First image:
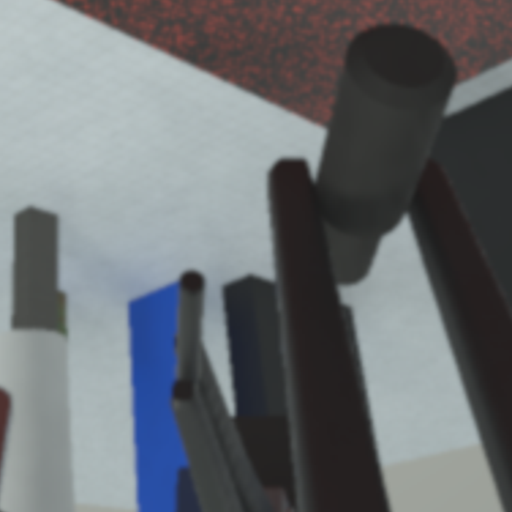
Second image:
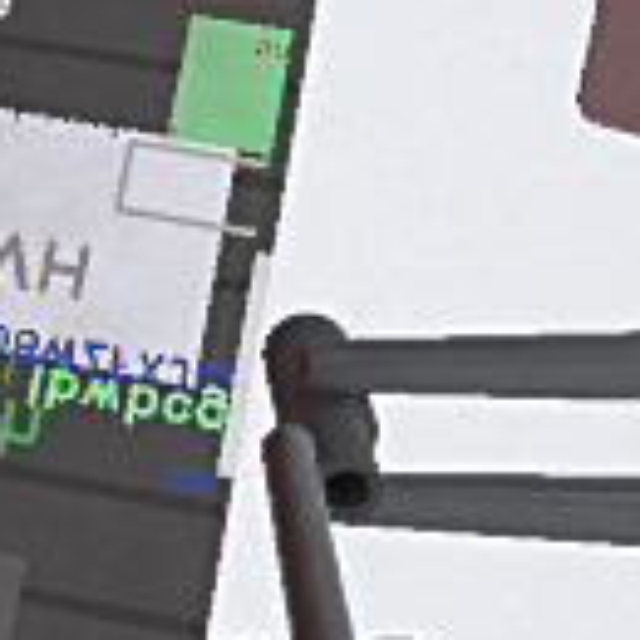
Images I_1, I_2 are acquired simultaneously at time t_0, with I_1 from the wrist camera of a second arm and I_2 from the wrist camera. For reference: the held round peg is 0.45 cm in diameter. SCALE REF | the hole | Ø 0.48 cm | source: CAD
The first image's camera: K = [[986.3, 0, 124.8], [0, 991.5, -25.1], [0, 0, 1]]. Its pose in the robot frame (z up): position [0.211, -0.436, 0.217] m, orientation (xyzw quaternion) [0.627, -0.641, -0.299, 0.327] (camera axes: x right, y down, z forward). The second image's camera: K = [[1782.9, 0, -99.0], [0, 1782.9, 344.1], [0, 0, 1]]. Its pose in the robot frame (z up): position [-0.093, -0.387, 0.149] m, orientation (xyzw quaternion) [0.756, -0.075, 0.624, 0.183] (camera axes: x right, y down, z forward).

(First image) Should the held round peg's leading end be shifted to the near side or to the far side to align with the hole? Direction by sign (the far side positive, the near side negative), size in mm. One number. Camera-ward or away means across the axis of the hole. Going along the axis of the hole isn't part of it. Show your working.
The first image: tip at (192, 281), hole at (340, 258)
The second image: tip at (285, 445), hole at (346, 491)
Let g be the gap along the axis, d the offset away from the first image's camera, and s the offset to the right in the first image
s ≈ -20.1 mm
In the first image it looks 11.8 mm out along the axis: 0.5 g - 0.86 d - 0.13 s = 11.8
In the second image it looks -3.9 mm across the axis (right is positive): -0.99 d - 0.14 s = -3.9
Solving: g = 30.0 mm, d = 6.8 mm
So: -6.8
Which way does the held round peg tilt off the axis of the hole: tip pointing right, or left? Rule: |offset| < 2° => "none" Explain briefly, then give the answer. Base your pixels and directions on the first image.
Tip at (192, 281)
30 mm back along its center line: (188, 356)
If it were straight, that would be at (184, 357)
The difference has a component of 3.4 px right
At about 5.48 px/mm, that's 3.4 / 5.48 = 0.6 mm
Its tail end leans asin(0.6 / 30) = 1° that way, so its tip points left
So: none
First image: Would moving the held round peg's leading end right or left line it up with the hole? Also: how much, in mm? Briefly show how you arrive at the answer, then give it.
Tip at (192, 281), hole at (340, 258)
Gap along the axis ≈ 30.1 mm
Pushed straight in, it lands at (201, 180)
Its miss has a component of 151.0 px left
Scale that way ≈ 7.5 px/mm
Offset = 151.0 / 7.5 = 20.1 mm
So: Right, 20.1 mm
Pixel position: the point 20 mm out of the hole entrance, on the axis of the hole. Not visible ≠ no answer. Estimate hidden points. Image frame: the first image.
(319, 324)
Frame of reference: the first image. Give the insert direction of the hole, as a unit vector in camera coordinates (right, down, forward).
[-0.01, -0.69, -0.72]
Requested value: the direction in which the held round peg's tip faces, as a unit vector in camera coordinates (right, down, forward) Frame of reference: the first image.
[-0.03, -0.68, -0.73]
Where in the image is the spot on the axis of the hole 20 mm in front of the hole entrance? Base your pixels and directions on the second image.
(372, 581)
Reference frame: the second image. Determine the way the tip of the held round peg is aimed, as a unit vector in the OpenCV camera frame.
[0.12, -0.38, 0.92]
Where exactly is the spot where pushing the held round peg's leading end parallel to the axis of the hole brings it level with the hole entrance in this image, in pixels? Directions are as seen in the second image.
(258, 325)
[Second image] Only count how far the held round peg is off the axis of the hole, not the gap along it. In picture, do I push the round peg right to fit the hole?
Yes
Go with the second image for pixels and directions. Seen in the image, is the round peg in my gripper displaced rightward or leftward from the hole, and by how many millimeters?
Leftward, 4.4 mm
